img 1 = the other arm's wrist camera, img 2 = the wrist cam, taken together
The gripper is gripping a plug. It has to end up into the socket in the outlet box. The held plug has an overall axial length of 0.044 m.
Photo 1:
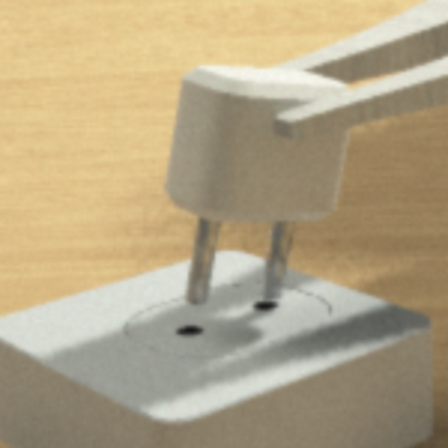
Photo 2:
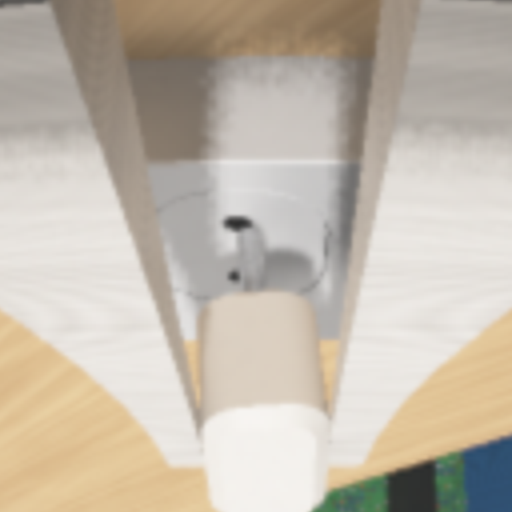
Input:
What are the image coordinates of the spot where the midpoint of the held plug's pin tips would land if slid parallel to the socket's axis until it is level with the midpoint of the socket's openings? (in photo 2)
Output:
[250, 250]

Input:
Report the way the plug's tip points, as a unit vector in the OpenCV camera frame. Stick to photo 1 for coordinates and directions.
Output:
[-0.17, 0.96, 0.24]

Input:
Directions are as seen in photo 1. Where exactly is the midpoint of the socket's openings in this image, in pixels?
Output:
[228, 317]

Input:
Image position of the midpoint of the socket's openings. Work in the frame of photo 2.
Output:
[239, 251]

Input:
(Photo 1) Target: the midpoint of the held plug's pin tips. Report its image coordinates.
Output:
[234, 299]

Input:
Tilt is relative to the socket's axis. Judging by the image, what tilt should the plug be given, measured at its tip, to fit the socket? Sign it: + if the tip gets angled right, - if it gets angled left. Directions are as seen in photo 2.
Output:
4.1°

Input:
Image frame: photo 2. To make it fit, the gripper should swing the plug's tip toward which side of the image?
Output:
Right

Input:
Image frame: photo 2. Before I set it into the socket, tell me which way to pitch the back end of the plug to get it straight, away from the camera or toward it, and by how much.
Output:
Away from the camera by 12.3°

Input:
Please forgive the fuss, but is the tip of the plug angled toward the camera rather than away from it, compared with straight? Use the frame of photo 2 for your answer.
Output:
No

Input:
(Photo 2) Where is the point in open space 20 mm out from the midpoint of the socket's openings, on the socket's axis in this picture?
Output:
[237, 347]

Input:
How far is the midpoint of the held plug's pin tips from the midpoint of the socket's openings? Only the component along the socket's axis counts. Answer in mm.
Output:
4 mm

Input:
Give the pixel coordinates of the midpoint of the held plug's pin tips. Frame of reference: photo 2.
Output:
[250, 271]

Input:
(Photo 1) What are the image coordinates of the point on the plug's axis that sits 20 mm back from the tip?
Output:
[251, 199]

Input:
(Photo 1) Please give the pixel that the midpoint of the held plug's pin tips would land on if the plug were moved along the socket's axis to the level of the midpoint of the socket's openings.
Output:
[235, 320]

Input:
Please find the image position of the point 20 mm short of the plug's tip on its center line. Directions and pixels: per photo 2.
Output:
[257, 357]

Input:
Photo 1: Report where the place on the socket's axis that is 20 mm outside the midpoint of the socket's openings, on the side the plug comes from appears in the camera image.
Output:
[222, 220]
